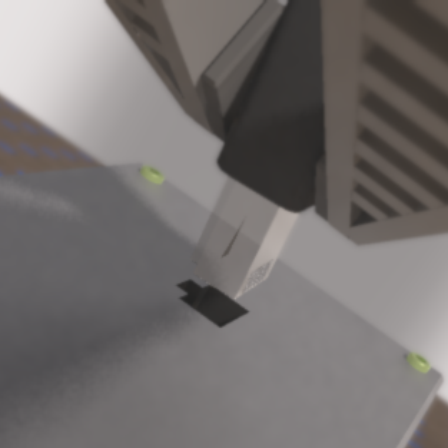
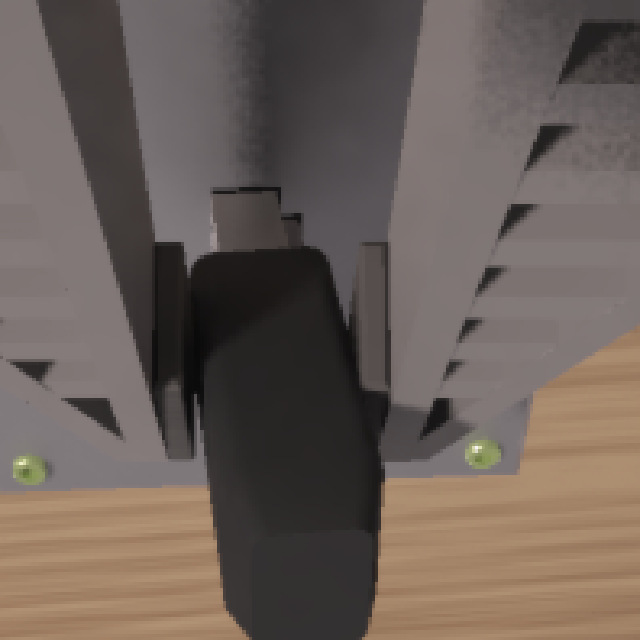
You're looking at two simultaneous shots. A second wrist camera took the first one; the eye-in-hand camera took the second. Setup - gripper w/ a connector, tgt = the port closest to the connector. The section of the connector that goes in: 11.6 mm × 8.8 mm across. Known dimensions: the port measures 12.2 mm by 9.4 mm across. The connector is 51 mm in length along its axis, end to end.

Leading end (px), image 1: [230, 277]
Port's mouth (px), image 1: [215, 305]
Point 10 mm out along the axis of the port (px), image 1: [250, 247]
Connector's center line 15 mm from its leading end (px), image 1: [276, 181]
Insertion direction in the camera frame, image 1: [-0.52, 0.79, 0.33]
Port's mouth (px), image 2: [247, 238]
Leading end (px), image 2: [243, 244]
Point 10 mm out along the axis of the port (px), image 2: [251, 298]
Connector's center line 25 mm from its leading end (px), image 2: [272, 391]
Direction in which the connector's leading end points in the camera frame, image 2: [-0.12, -0.74, 0.67]
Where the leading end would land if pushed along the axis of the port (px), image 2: [241, 208]
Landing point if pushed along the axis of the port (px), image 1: [209, 312]
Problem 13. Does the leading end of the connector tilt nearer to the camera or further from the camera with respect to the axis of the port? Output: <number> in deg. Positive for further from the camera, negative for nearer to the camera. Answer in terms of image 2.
+6
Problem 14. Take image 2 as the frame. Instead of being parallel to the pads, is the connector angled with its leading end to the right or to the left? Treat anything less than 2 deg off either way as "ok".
Left
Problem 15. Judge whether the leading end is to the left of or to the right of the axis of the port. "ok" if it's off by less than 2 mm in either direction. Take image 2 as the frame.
ok
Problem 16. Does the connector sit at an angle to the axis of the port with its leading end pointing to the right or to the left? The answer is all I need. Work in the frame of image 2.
Left
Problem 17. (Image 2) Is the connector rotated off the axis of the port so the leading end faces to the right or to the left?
Left
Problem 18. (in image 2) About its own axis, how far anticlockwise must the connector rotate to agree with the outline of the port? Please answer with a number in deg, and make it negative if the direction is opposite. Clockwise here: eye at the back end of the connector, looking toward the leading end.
0
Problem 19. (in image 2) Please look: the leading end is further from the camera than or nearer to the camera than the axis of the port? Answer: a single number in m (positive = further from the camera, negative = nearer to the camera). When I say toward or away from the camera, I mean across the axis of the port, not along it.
-0.0036
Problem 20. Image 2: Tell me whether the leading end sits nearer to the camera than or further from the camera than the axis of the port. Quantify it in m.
0.0036 m nearer
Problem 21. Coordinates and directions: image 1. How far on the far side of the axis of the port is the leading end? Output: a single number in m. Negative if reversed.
-0.0037
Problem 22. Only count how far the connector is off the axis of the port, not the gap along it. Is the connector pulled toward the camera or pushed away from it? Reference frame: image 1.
pulled
